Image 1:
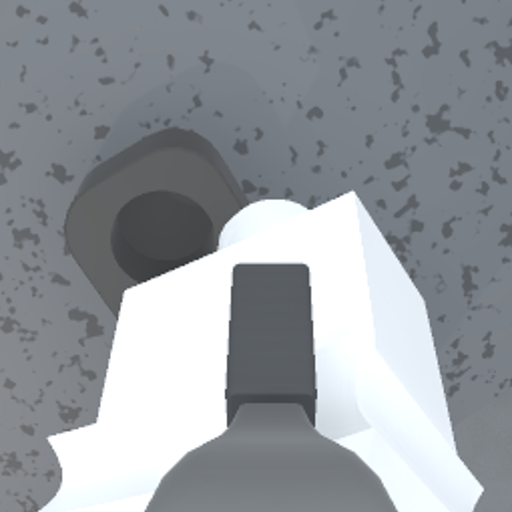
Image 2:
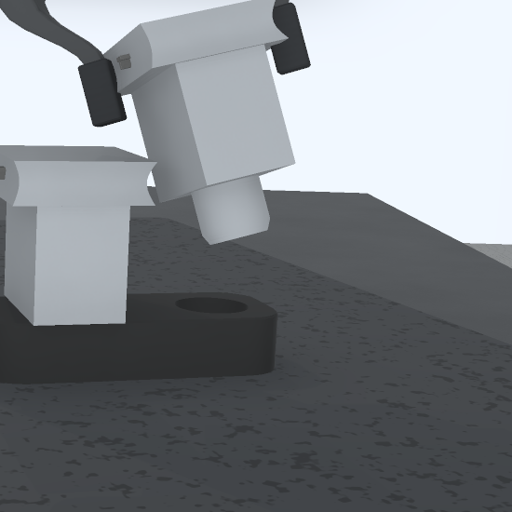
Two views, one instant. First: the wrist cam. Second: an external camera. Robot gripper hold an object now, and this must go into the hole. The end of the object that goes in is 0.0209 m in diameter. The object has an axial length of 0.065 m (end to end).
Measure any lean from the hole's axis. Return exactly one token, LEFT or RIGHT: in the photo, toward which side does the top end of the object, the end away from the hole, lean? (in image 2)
LEFT
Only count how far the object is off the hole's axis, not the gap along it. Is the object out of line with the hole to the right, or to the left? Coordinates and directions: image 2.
right
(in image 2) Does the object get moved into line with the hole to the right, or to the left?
left
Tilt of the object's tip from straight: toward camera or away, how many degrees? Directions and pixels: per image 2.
Toward, 9°
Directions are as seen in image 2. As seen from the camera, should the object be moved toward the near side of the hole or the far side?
far
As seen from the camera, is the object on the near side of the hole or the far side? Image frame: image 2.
near
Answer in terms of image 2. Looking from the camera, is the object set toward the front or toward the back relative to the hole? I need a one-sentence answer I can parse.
It is set toward the front.
